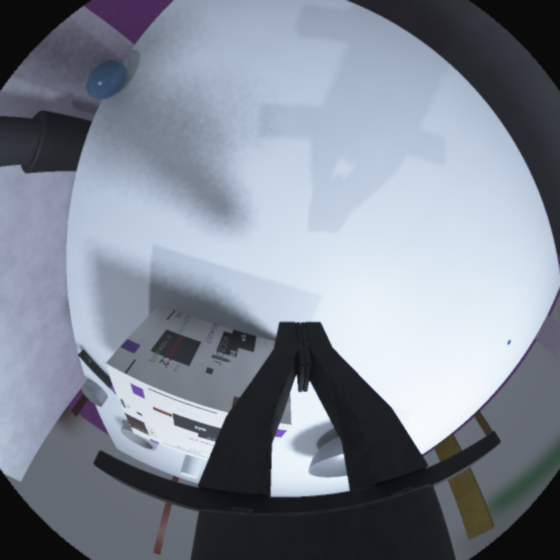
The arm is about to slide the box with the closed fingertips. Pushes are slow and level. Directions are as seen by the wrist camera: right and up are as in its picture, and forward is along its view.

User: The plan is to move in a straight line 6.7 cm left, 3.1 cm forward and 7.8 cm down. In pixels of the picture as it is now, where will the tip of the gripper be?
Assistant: [207, 414]

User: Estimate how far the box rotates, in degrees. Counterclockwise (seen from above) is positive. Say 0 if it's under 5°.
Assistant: 0

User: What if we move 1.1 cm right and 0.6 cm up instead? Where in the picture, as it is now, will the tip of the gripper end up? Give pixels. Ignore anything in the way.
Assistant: [321, 324]

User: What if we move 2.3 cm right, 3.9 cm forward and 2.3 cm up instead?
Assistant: [327, 288]

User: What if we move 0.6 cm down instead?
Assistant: [299, 346]

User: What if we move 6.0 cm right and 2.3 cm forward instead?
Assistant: [382, 322]
